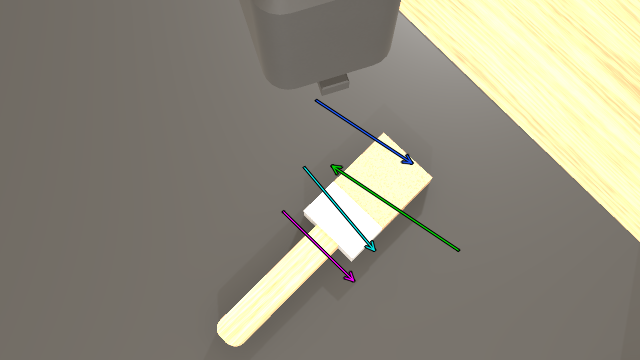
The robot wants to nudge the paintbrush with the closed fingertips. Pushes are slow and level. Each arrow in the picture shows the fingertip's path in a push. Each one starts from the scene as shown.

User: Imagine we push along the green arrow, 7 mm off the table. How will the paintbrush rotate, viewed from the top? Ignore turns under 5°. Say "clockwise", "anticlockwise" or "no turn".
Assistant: anticlockwise

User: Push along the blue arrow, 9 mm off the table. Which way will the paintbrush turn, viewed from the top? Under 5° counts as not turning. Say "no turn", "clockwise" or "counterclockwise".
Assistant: clockwise

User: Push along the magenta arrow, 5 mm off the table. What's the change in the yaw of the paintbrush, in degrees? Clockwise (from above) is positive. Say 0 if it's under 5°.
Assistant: -33
